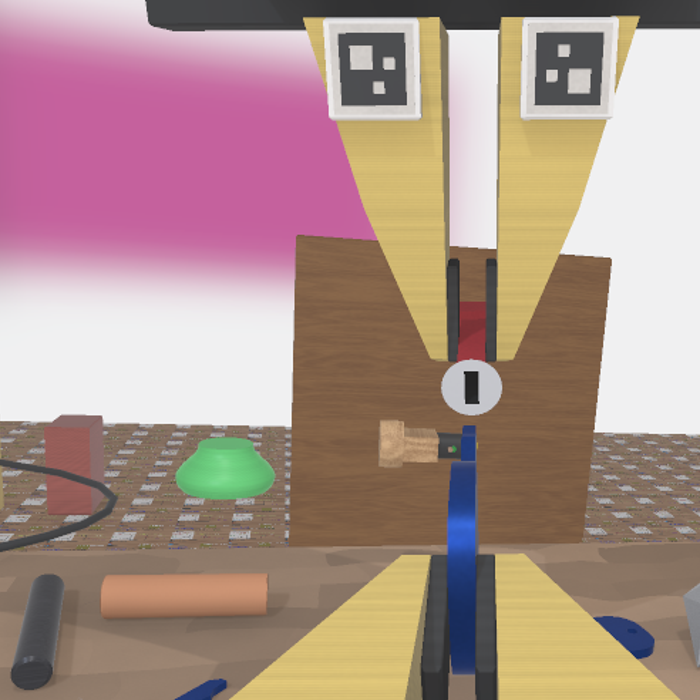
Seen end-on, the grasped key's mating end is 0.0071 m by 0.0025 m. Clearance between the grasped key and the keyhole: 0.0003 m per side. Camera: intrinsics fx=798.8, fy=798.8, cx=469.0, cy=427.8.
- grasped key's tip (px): (469, 430)
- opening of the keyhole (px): (471, 387)
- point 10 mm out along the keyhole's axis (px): (471, 407)
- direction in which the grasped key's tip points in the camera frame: [0.01, -0.45, 0.89]
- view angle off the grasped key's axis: 27 deg
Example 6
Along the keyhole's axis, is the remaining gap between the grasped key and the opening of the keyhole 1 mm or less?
no
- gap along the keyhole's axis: 2.05 cm
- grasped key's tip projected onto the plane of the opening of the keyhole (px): (471, 387)
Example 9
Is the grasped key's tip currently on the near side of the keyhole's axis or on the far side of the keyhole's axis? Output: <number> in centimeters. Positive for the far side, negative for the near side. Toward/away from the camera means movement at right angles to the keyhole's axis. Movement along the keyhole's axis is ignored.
0.00
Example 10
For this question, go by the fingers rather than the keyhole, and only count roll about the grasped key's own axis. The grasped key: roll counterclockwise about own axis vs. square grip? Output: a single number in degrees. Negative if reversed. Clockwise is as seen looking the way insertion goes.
0
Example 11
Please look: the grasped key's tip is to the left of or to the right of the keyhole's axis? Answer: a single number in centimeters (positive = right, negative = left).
-0.01
